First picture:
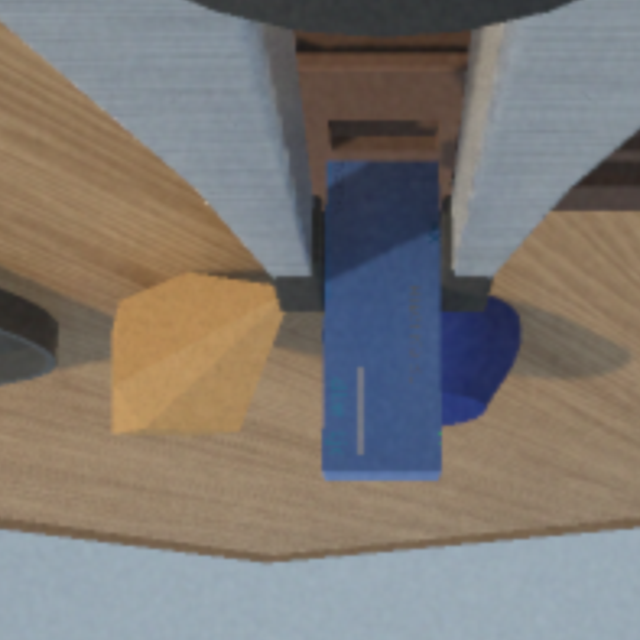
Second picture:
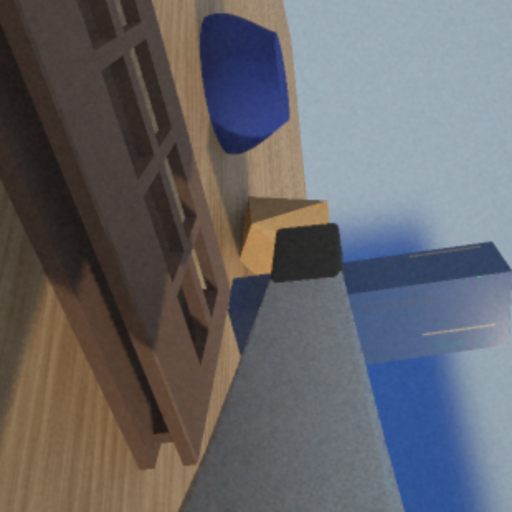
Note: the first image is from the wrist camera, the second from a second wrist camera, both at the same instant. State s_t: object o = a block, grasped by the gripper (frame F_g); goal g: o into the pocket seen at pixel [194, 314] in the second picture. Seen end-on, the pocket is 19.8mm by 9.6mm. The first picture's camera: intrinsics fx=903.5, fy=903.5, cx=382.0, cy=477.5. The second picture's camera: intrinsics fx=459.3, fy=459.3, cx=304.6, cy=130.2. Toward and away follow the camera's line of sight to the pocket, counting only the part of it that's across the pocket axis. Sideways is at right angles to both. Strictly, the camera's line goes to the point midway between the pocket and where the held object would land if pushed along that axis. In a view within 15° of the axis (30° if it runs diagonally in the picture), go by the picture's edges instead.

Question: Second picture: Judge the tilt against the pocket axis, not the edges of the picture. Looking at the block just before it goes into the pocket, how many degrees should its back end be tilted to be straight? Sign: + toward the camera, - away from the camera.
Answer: +2°
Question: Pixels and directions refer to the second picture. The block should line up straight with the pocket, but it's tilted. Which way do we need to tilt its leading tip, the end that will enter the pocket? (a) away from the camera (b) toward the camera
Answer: a
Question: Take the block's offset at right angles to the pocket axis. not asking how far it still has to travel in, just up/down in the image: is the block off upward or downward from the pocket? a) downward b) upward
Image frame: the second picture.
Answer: a
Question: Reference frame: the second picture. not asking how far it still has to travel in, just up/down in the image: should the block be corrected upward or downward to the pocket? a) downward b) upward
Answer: b
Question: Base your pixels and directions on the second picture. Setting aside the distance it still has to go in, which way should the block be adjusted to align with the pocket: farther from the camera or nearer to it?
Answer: Farther
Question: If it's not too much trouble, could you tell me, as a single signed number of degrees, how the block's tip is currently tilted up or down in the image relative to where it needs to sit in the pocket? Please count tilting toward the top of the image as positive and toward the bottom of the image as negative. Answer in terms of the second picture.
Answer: -2°
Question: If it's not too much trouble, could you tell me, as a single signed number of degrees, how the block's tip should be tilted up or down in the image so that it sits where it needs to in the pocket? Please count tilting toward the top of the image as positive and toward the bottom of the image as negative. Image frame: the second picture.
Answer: +2°
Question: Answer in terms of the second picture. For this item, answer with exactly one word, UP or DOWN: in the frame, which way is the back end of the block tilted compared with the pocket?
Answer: UP
